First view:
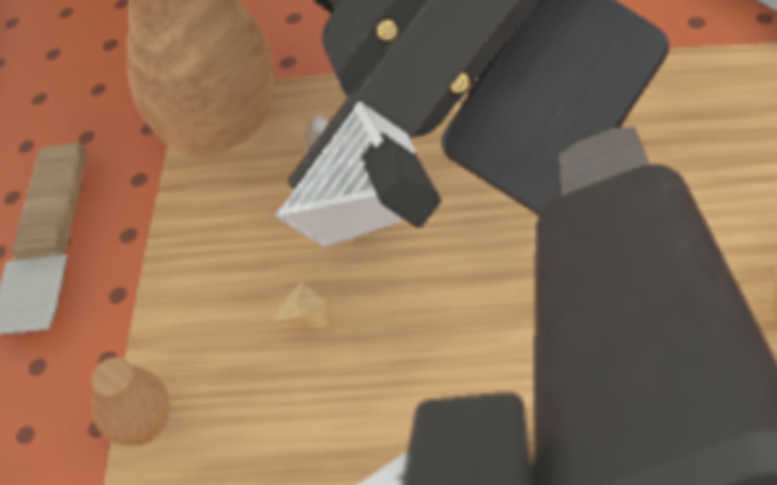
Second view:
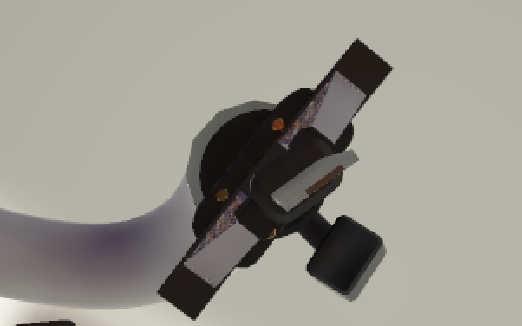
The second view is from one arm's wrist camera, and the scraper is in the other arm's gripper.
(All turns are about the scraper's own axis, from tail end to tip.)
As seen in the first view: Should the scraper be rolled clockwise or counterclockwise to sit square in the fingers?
clockwise
